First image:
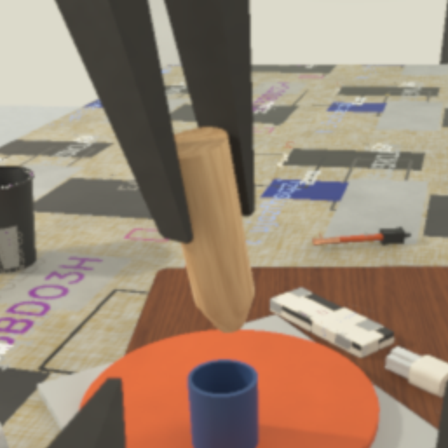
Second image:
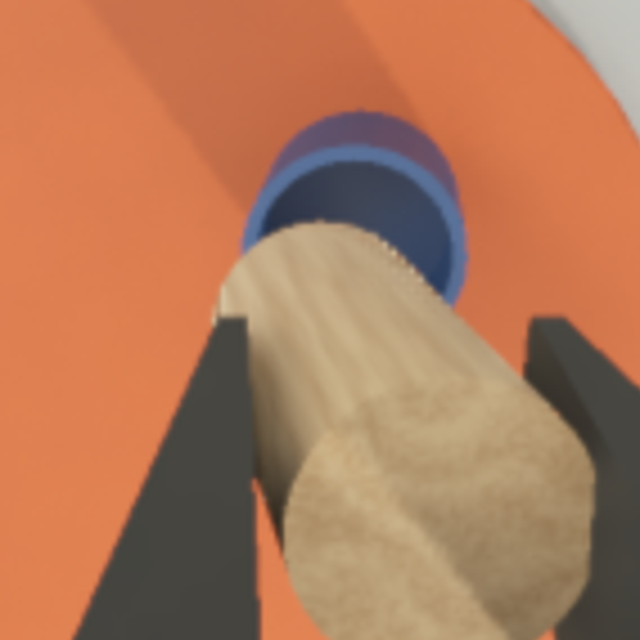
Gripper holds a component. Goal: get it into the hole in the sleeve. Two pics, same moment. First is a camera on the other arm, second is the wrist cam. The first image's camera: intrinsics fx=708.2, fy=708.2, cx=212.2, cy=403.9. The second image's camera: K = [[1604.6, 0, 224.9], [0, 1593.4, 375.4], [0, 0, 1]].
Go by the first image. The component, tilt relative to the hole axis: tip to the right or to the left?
right
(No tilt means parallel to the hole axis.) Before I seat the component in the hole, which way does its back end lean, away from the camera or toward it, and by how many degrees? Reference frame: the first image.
Toward the camera, by 8 degrees.
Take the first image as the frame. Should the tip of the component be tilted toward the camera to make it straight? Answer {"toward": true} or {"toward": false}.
{"toward": true}
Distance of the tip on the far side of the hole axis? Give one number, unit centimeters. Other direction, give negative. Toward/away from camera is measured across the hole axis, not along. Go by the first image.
+0.30
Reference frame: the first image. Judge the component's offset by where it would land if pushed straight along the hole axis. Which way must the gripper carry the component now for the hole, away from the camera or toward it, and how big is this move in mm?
Toward the camera, 3.0 mm.
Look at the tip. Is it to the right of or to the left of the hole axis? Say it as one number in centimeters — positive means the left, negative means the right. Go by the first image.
-0.41
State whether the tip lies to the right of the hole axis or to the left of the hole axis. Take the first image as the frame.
right
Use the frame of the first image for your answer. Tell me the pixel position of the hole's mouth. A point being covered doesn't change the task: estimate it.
[222, 377]
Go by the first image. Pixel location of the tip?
[231, 324]
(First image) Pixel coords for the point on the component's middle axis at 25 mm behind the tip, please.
[219, 268]
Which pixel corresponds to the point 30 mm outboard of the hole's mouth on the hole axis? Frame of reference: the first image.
[219, 308]
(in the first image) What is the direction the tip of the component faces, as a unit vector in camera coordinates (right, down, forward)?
[0.19, 0.73, 0.66]
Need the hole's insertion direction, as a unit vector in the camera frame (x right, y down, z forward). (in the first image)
[0.05, 0.83, 0.56]
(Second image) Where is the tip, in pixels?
[301, 299]
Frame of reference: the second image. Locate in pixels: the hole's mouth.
[353, 257]
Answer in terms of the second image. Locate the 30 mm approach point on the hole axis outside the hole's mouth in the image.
[344, 320]
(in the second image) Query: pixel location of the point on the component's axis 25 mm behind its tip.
[337, 357]
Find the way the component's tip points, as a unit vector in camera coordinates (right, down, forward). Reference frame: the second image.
[-0.09, -0.27, 0.96]
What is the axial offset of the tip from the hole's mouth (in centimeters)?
2.15
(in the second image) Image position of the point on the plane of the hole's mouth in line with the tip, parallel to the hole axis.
[312, 256]
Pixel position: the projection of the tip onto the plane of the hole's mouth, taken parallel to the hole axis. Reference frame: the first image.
[232, 372]
